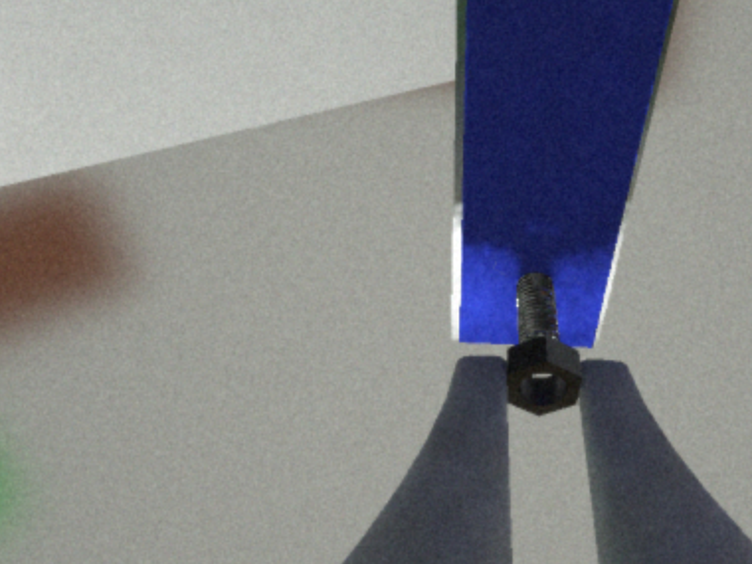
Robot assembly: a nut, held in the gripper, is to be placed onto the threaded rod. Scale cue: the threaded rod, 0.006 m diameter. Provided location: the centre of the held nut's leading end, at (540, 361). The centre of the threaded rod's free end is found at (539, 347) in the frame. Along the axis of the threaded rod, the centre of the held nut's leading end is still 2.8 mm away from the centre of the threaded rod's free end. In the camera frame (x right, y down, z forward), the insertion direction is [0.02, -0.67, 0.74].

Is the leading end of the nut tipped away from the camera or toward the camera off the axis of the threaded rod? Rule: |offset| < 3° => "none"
none
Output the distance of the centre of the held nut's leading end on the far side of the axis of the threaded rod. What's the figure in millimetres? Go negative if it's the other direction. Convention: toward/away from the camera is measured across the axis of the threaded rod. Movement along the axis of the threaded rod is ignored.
-0.1
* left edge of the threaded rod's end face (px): (518, 348)
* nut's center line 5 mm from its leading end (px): (543, 389)
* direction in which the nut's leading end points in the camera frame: [0.01, -0.67, 0.74]
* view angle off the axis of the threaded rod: 46°
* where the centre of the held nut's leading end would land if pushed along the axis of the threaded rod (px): (539, 346)
